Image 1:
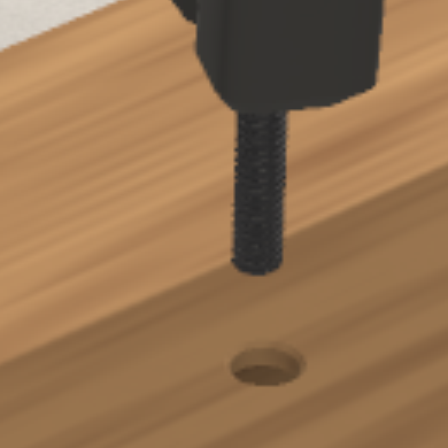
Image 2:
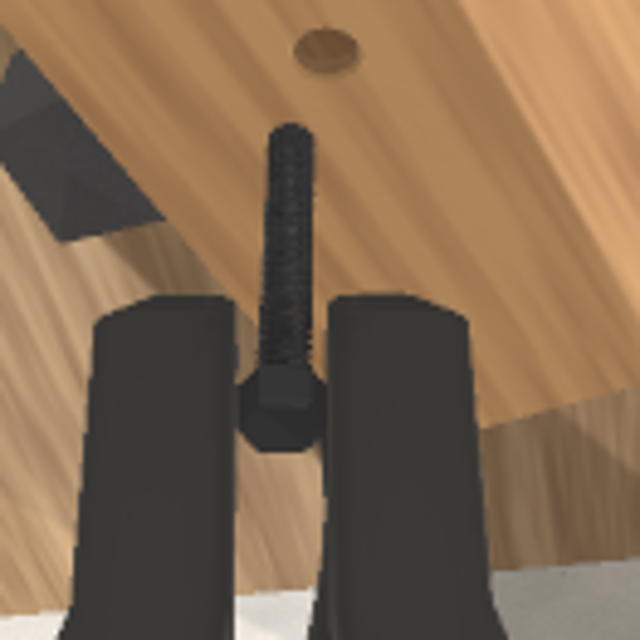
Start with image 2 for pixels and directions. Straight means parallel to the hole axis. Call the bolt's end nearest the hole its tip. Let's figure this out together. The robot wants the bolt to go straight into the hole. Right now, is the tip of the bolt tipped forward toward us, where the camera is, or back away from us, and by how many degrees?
Back away from us, 2 degrees.
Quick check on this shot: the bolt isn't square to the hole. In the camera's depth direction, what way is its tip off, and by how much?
Away from the camera, 2°
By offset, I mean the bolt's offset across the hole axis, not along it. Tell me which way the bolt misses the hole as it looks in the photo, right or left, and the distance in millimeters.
Left, 2.2 millimeters
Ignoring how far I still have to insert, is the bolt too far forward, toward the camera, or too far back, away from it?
It's too far forward.
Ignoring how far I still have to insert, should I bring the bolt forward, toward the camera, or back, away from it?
I should bring it back.
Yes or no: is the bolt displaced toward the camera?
Yes
